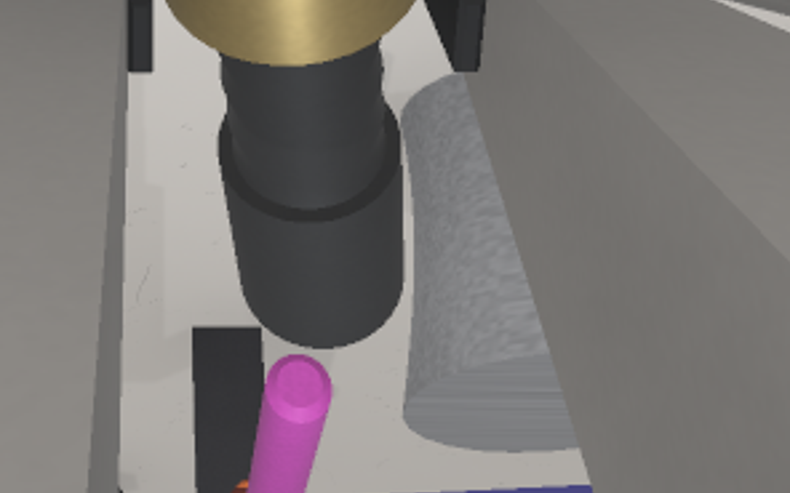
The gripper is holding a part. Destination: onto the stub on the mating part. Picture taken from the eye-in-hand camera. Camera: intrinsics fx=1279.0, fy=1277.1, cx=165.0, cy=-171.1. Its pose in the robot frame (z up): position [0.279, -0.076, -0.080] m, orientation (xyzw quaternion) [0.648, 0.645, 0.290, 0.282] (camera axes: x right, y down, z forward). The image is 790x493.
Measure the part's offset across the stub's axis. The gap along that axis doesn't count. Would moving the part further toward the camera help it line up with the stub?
No
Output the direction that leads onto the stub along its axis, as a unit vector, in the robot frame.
[1.00, 0.00, 0.00]
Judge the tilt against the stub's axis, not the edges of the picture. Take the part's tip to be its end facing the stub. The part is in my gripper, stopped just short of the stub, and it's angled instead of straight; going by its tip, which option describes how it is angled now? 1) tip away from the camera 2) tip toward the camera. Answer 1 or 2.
2
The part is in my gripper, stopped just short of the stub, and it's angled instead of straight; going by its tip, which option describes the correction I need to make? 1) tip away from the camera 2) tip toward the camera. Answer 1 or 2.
1
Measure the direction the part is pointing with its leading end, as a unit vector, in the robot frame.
[0.98, 0.13, 0.12]
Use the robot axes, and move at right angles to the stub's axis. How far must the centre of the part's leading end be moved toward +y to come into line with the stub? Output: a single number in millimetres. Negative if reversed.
1.1
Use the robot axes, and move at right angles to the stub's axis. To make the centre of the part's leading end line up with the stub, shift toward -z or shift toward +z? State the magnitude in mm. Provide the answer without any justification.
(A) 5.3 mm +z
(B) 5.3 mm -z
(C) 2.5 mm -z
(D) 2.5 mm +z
C
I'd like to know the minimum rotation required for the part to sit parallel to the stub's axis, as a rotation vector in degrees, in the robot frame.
[0, 7, -7]
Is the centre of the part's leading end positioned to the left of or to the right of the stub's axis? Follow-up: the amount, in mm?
0.4 mm left
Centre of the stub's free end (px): (299, 384)
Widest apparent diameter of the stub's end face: 48 px
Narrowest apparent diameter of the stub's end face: 44 px
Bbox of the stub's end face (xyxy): [276, 361, 322, 407]
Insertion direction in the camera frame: [0.00, 0.67, 0.74]
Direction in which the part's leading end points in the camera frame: [0.13, 0.75, 0.65]
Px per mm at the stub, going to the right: 8.0
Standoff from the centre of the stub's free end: 40.3 mm
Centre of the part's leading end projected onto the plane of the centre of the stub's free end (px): (292, 404)
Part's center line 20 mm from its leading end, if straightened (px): (341, 181)
